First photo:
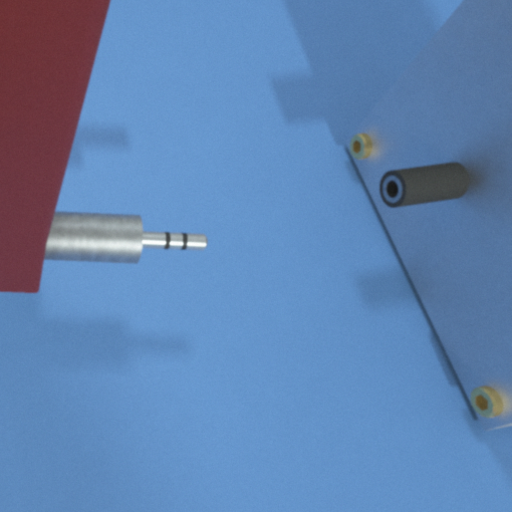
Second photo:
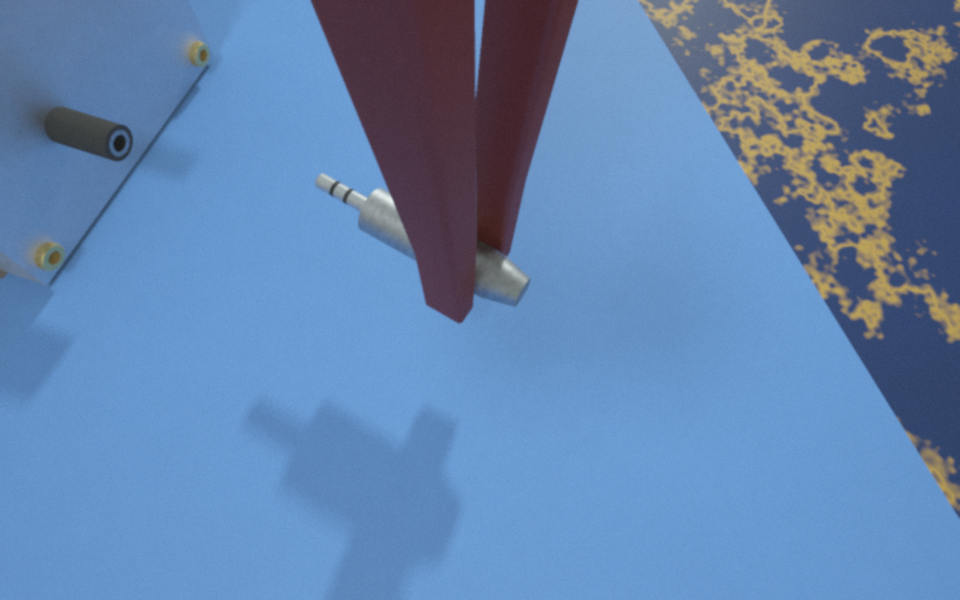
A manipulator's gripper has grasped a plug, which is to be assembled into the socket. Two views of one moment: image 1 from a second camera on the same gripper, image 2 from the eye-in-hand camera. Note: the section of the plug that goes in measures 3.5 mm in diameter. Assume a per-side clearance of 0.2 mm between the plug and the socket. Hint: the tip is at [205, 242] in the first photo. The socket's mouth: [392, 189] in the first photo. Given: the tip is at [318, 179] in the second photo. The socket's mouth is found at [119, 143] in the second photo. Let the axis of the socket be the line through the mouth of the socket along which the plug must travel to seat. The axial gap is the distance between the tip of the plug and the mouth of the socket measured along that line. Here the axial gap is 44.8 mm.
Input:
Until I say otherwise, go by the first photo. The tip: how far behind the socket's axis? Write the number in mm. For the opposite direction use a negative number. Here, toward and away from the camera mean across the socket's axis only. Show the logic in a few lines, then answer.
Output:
The first photo: tip at [205, 242], socket at [392, 189]
The second photo: tip at [318, 179], socket at [119, 143]
Let g be the gap along the axis, d the offset away from the first photo's camera, and s the offset downward in the first photo
s ≈ 5.5 mm
In the first photo it looks 33.8 mm out along the axis: 0.79 g + 0.61 d - 0.01 s = 33.8
In the second photo it looks -5.3 mm across the axis (down is positive): 0.81 d - 0.58 s = -5.3
Solving: g = 44.9 mm, d = -2.6 mm
Final answer: -2.6

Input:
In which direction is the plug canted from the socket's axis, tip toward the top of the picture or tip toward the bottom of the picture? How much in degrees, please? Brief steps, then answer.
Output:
Tip at [205, 242]
30 mm back along its center line: [59, 235]
If it were straight, that would be at [63, 263]
The difference has a component of 27.4 px toward the top of the picture
At about 4.97 px/mm, that's 27.4 / 4.97 = 5.5 mm
Its tail end leans asin(5.5 / 30) = 11° that way, so its tip points toward the bottom of the picture
Final answer: down, 11°

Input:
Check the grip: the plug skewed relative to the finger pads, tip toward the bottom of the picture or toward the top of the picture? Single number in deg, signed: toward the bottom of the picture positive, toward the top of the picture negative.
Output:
0

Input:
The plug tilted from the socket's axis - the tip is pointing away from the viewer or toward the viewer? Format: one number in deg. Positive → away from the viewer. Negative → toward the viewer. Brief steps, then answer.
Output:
If it were straight, the plug would be seen about 67° from end-on
It's seen about 73° from end-on
Its tail end leans 73 - 67 = 6° away from the viewer, so its tip points toward the viewer
Final answer: -6
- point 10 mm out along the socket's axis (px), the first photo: [350, 195]
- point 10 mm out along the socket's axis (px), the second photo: [159, 155]
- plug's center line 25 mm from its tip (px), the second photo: [415, 233]
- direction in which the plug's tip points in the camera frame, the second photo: [-0.86, -0.48, 0.19]
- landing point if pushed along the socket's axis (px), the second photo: [135, 123]
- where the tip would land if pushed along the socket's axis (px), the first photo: [403, 213]

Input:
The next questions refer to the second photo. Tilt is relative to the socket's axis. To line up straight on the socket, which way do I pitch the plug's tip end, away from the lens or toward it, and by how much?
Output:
Toward the lens, 5°

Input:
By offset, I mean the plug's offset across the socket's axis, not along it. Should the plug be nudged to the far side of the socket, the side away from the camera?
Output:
No

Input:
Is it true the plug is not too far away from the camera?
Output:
No
